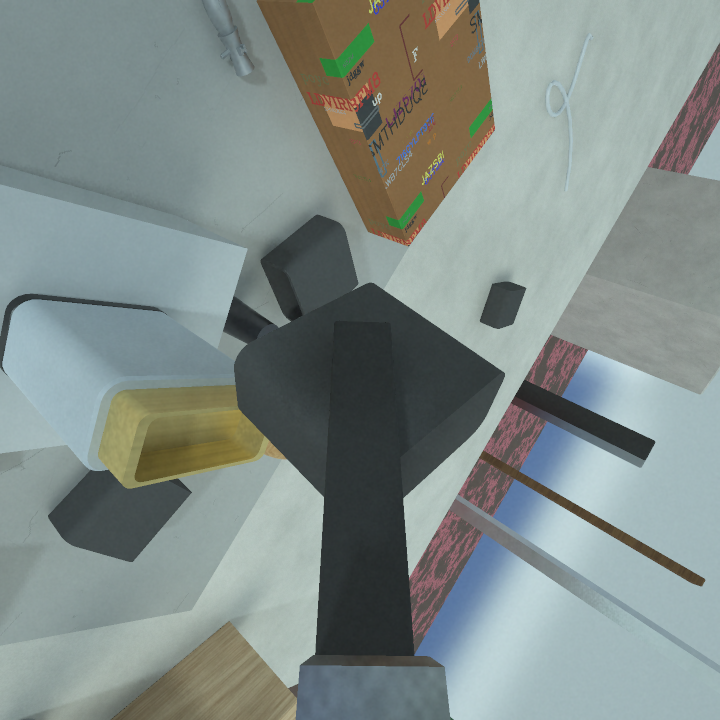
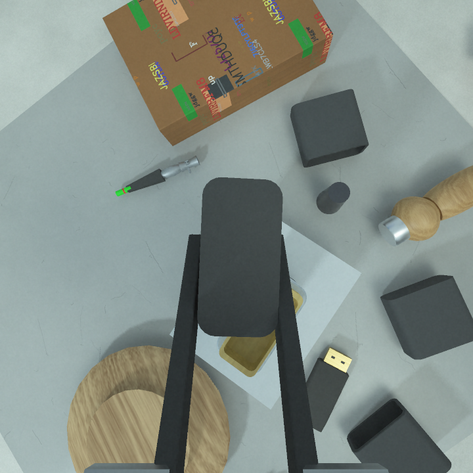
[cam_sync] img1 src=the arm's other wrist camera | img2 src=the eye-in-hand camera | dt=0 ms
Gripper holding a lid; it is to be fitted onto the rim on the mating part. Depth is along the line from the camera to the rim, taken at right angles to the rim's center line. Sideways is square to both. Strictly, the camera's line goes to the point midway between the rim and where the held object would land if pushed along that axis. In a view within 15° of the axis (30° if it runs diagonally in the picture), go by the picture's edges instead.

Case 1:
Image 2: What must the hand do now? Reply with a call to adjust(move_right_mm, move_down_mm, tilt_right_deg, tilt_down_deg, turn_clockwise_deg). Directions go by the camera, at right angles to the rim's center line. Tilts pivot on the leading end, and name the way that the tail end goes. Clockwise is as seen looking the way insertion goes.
adjust(9.2, 25.9, -9, -4, 32)
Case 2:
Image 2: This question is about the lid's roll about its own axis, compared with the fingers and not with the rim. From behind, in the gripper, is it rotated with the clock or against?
with
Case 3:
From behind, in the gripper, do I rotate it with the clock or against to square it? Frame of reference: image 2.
against
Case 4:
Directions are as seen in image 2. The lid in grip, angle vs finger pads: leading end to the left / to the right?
Left
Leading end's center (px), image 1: (311, 344)
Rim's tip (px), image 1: (211, 440)
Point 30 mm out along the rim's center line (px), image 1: (319, 533)
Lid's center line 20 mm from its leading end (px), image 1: (379, 401)
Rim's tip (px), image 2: (260, 326)
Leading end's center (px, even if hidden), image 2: (233, 251)
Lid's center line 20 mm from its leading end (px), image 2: (236, 254)
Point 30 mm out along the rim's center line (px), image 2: (257, 352)
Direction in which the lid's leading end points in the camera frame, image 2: [-0.06, 0.01, 1.00]
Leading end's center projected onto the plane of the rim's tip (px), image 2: (234, 251)
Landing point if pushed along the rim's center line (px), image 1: (302, 340)
